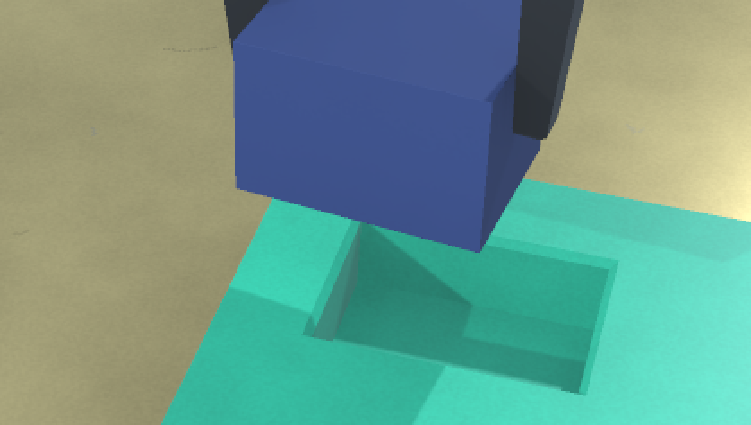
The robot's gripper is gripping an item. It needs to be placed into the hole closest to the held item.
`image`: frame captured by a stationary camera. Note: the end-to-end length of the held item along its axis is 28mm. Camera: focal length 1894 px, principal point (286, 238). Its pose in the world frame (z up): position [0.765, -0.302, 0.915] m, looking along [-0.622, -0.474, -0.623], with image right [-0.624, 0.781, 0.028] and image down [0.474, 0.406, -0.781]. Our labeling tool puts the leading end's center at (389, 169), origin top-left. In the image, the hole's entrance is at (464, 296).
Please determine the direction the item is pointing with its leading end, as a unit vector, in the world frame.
[-0.01, 0.03, -1.00]
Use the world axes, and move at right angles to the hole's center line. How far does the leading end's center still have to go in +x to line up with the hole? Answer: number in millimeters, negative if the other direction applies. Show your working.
Move right ≈ 14.3 mm, along [-0.53, 0.85, 0.00]
Move away from the camera ≈ -2.5 mm, along [-0.85, -0.53, 0.00]
x: 14.3 × -0.53 + -2.5 × -0.85 = -5.5 mm
Answer: -5.5
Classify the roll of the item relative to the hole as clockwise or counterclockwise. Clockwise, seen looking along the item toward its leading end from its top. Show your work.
Across its leading end, its midline runs from (273, 139) to (510, 200)
Matched to the hole, that would run from (267, 148) to (514, 190)
So it's rolled about 8° clockwise
Answer: Clockwise
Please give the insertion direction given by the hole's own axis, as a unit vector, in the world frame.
[0.00, 0.00, -1.00]
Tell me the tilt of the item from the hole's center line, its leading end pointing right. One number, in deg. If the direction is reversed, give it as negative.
1
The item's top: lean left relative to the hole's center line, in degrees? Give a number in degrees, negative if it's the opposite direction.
1
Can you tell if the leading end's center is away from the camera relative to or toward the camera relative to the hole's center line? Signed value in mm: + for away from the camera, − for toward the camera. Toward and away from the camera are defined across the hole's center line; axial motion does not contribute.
2.5
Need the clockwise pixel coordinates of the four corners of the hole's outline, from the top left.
(362, 214), (610, 263), (579, 388), (311, 331)
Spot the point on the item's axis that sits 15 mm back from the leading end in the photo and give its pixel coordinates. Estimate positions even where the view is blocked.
(393, 91)
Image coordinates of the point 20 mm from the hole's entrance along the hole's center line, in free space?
(475, 202)
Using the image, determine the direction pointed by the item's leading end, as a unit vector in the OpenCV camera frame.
[0.00, 0.79, 0.61]
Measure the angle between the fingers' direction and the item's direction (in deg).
7 deg
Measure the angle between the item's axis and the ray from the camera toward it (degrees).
54 deg
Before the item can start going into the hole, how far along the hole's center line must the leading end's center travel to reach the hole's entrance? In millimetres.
23.1 mm
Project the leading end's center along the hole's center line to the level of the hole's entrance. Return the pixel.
(381, 279)
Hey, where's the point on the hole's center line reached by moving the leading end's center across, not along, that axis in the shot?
(477, 186)
